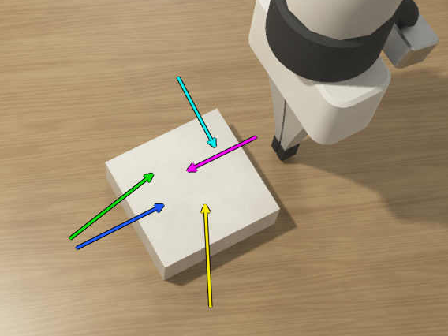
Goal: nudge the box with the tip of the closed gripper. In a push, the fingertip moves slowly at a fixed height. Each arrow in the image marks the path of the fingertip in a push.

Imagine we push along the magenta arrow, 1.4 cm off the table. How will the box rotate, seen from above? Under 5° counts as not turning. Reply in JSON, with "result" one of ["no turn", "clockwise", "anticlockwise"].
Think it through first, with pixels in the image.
The push goes from (255, 137) to (188, 170).
In the image, it goes mostly left.
The center of mass is at (190, 193).
The push's line passes above the center of mass.
Pushing left, above the center of mass, turns it counterclockwise.
Answer: {"result": "anticlockwise"}
